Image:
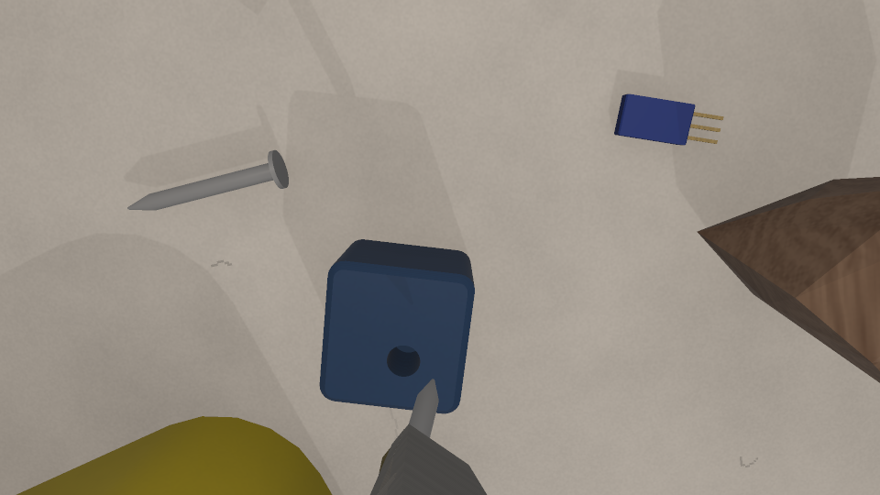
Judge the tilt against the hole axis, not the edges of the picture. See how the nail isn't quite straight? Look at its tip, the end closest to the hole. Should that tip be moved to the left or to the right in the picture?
Left
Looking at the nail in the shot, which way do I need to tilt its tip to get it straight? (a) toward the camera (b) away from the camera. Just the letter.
b
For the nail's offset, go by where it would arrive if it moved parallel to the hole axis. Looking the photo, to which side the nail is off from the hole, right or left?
Right
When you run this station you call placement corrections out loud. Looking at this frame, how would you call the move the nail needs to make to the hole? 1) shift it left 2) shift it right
1
